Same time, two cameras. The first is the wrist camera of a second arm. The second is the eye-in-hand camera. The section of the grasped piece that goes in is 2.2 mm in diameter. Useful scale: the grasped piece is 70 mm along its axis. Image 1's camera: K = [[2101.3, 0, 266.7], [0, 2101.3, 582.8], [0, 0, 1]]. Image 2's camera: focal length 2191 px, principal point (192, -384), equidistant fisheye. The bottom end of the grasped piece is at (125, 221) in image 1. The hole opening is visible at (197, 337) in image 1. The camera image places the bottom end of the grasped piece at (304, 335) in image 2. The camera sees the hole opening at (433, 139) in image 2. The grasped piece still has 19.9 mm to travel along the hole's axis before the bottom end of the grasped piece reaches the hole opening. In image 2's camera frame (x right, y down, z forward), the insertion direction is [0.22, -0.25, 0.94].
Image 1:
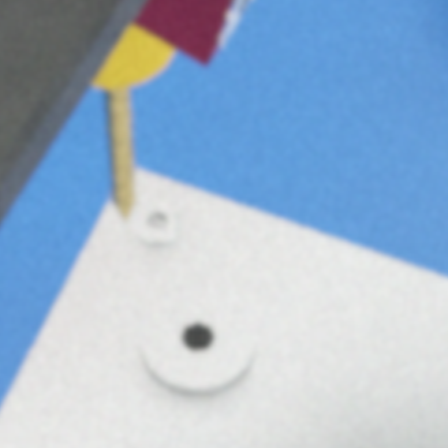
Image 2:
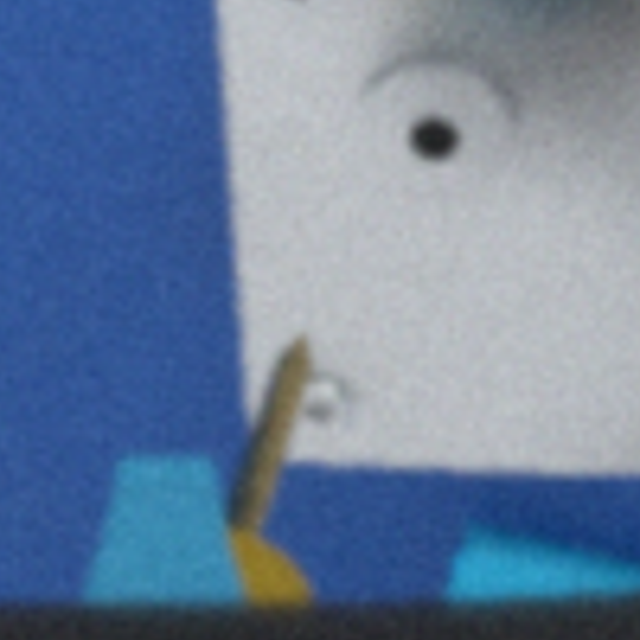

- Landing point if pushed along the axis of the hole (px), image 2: (356, 172)

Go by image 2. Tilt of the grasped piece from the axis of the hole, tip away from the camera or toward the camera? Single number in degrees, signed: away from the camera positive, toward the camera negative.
0
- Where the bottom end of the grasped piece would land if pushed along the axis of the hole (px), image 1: (134, 341)

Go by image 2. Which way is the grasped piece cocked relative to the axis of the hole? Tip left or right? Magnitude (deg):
0 deg

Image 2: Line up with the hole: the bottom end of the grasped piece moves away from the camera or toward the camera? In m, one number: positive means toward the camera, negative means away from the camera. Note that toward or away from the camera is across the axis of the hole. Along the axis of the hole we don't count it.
+0.004
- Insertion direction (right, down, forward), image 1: [-0.02, 0.40, 0.92]
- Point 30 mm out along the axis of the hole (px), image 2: (365, 400)
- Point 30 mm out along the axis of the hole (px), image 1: (193, 145)
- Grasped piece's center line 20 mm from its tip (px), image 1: (114, 72)
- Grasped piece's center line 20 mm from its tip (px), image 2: (234, 545)
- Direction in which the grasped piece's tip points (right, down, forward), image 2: [0.22, -0.25, 0.94]

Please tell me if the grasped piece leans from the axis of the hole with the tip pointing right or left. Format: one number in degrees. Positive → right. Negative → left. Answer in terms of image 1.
0
